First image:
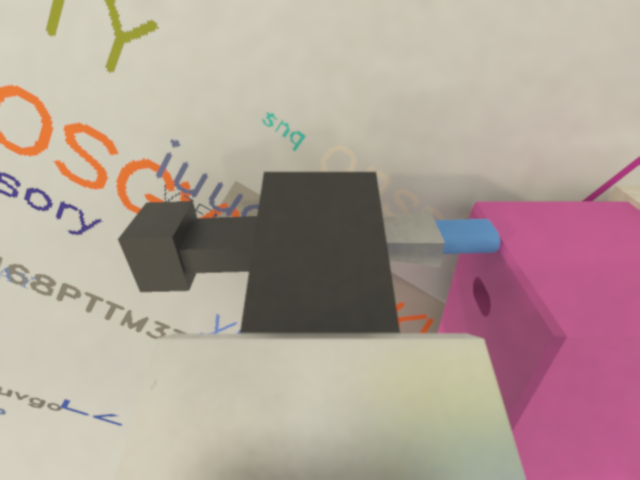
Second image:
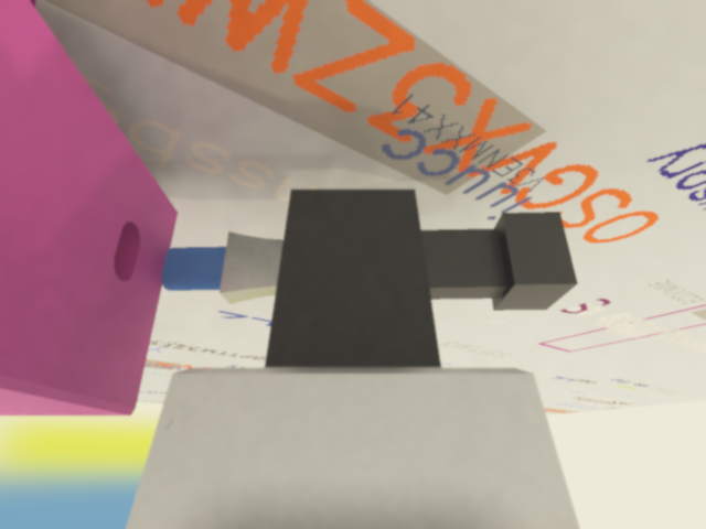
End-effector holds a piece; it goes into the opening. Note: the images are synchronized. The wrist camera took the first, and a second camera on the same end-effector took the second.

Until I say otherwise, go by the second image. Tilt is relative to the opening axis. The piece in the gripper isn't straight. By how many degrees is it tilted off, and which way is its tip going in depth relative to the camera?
2.0°, tip away from the camera
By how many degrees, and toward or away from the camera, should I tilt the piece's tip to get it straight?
2.0 degrees, toward the camera.
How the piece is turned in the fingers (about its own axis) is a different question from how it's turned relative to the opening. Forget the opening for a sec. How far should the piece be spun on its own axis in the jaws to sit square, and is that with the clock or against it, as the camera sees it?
15.1 degrees with the clock
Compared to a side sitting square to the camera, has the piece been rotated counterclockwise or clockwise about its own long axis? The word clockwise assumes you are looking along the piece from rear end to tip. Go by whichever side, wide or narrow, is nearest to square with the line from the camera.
Clockwise
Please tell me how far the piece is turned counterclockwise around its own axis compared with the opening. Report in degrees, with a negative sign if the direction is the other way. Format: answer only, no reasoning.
+0.7
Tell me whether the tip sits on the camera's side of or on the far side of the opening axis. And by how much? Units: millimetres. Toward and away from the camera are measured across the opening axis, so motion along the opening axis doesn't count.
Far side, 13.0 mm
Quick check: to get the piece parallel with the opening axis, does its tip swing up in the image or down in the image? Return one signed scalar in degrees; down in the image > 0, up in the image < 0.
-0.9
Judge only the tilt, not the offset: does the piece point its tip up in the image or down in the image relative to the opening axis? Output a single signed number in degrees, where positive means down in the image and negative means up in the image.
+0.9
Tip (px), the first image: (491,235)
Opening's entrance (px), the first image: (481,296)
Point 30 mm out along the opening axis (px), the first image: (333,296)
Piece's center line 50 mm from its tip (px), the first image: (229,243)
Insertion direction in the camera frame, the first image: [1.00, 0.00, 0.00]
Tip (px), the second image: (169,268)
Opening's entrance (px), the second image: (127,251)
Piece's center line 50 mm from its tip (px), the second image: (454,264)
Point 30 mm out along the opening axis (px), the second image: (334,251)
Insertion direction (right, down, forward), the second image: [-1.00, 0.00, 0.00]
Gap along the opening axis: 0.2 mm
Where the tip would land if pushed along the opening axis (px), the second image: (167,268)
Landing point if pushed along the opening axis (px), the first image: (492,235)
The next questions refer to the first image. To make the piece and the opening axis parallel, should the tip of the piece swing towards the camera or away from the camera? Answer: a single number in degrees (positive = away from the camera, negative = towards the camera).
+1.4
